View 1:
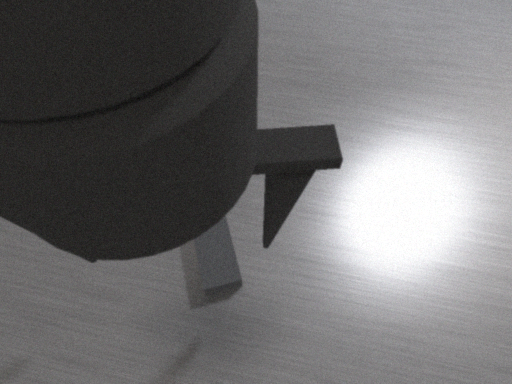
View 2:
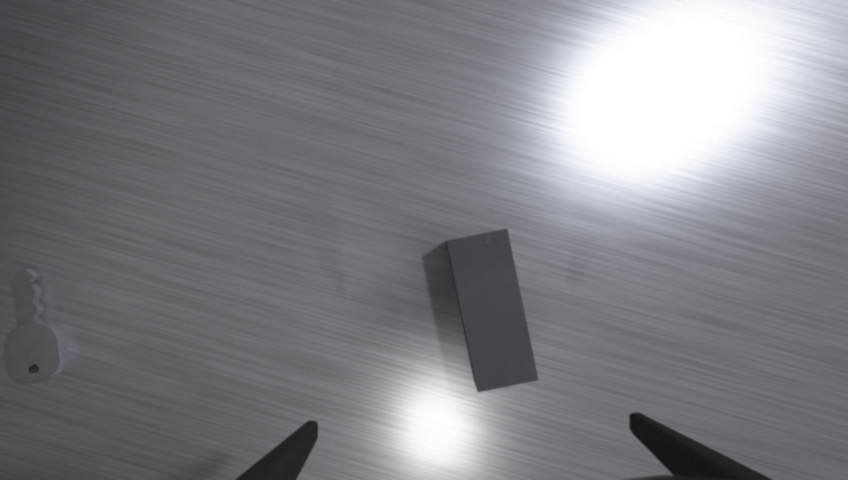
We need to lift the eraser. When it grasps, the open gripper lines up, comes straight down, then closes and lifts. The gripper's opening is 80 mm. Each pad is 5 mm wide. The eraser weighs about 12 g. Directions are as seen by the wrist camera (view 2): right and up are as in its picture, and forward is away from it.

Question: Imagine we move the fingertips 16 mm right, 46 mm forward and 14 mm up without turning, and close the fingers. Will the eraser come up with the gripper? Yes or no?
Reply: Yes

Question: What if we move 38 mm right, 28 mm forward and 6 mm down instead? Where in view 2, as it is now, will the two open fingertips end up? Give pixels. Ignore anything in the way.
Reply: [455, 405] and [700, 399]

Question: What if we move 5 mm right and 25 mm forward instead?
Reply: [355, 392] and [605, 385]
